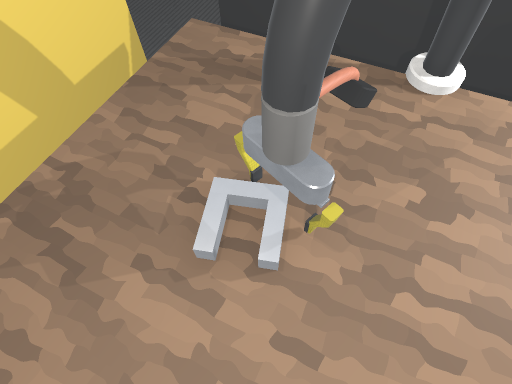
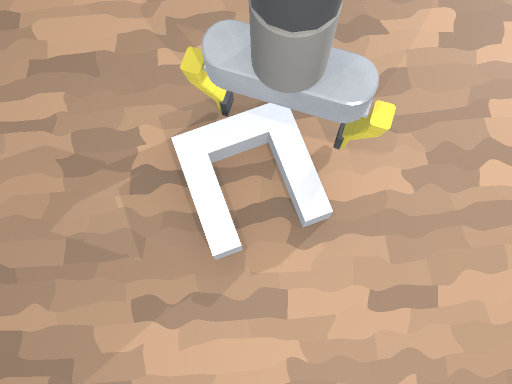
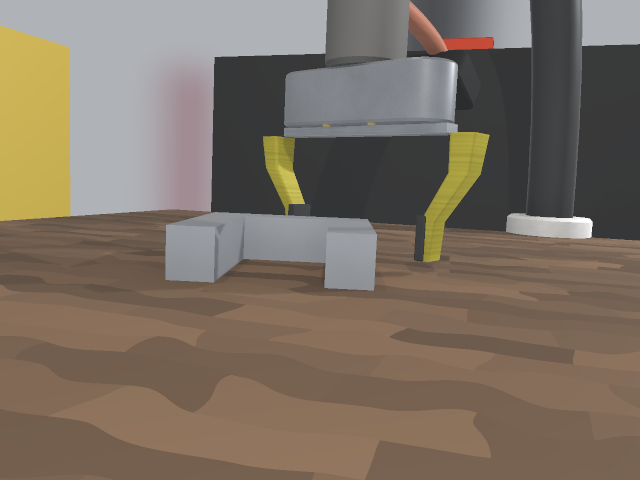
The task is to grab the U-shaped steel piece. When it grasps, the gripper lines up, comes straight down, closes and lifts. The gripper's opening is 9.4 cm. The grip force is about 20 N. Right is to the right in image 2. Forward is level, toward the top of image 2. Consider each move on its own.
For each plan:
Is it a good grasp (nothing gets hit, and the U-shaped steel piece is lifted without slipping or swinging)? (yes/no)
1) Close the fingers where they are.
no
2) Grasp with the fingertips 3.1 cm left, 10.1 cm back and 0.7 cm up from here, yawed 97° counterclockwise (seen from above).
no
